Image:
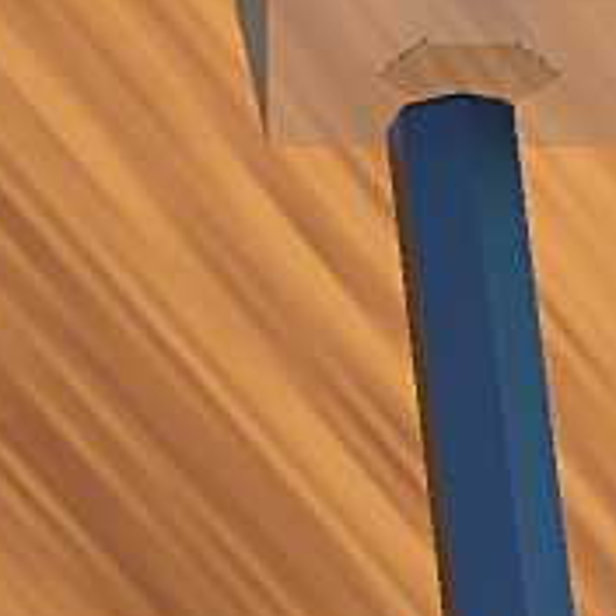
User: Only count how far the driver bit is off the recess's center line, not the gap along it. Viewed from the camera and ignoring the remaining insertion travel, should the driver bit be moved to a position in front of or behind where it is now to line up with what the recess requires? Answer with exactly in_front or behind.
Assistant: in_front
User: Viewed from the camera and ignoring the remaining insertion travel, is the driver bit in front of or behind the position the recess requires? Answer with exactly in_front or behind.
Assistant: behind
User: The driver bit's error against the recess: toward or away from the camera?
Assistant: Away
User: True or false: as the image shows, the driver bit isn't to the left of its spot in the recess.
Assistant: False
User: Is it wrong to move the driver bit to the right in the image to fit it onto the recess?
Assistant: No
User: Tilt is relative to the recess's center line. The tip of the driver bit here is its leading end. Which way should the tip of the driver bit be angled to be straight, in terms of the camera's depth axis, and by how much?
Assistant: Away from the camera, 5°
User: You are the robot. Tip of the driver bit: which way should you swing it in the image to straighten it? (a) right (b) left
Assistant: a
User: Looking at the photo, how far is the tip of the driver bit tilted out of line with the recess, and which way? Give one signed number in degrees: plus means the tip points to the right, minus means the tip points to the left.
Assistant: -7°
